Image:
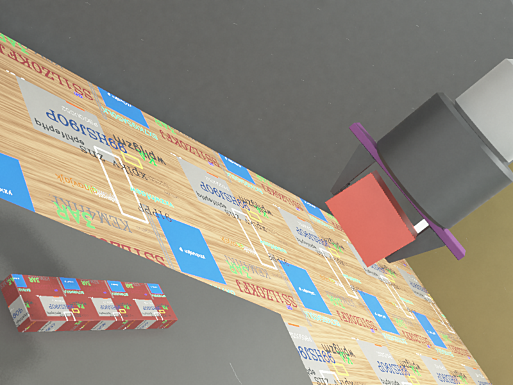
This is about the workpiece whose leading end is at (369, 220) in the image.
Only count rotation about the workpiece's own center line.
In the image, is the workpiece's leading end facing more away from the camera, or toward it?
Toward

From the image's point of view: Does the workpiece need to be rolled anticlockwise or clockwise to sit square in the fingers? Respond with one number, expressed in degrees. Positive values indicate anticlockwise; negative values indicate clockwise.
6.2
